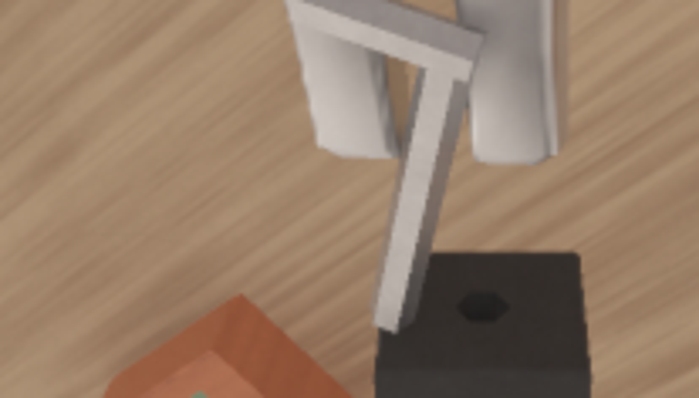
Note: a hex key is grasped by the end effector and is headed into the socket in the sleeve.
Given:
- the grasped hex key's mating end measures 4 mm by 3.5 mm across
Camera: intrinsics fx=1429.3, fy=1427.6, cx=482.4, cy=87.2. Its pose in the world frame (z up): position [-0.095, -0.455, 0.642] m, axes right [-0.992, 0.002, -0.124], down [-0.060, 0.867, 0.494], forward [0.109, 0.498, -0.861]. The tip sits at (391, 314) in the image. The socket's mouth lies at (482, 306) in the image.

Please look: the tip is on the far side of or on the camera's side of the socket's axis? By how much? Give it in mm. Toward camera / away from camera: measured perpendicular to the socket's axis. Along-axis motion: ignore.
1.7 mm to the camera's side
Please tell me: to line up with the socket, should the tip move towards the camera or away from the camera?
Away
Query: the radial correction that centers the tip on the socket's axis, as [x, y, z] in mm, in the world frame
[-7.5, 0.1, -2.9]
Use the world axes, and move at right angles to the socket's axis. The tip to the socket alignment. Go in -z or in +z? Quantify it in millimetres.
2.9 mm -z
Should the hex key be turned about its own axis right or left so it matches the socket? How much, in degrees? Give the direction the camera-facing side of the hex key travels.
Unclear from this view: somewhere between 8.0° right and 36.0° right. A closer look or another angle would help.
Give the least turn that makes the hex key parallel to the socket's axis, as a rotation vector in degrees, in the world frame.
[15, 0, 12]
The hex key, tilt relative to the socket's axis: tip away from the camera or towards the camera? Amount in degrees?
16.5° away
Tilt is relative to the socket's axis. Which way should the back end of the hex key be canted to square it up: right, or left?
It should be canted left.
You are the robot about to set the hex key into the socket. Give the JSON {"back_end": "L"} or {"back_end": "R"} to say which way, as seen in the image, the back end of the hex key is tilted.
{"back_end": "R"}
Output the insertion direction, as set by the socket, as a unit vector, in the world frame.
[0.00, 1.00, 0.02]
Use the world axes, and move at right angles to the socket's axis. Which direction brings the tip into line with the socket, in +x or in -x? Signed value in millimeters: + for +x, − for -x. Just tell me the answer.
-7.5
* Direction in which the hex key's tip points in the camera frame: [-0.18, 0.70, 0.69]
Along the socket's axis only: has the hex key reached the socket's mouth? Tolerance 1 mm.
Yes
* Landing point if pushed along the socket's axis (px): (391, 321)
